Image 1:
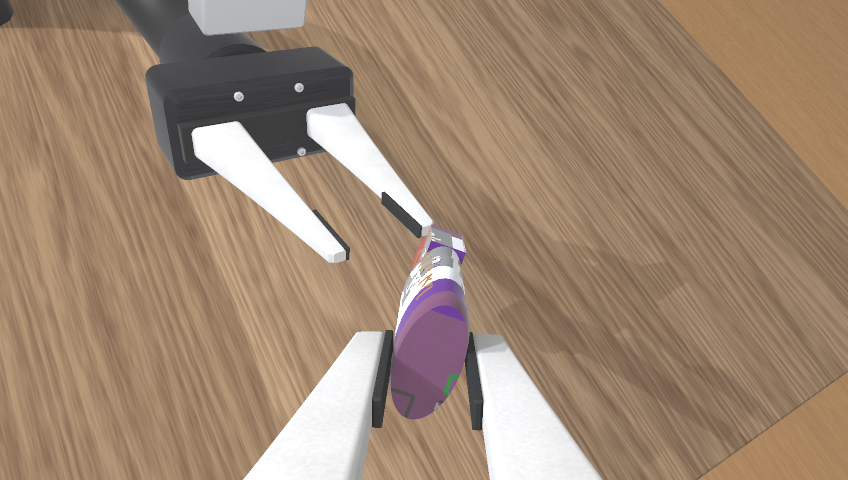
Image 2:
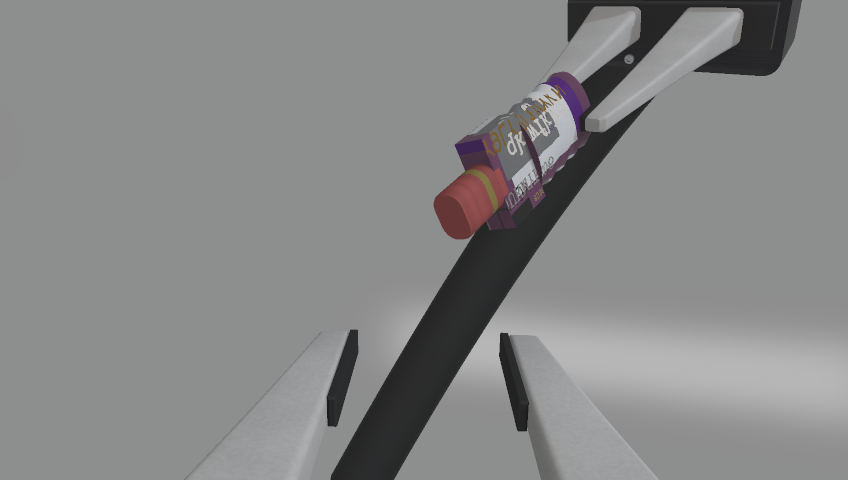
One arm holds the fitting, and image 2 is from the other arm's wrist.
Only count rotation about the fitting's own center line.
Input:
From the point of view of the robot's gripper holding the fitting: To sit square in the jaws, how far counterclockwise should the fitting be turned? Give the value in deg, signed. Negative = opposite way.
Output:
+19
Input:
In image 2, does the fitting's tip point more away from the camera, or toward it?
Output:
Toward
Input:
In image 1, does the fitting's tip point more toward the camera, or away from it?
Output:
Away
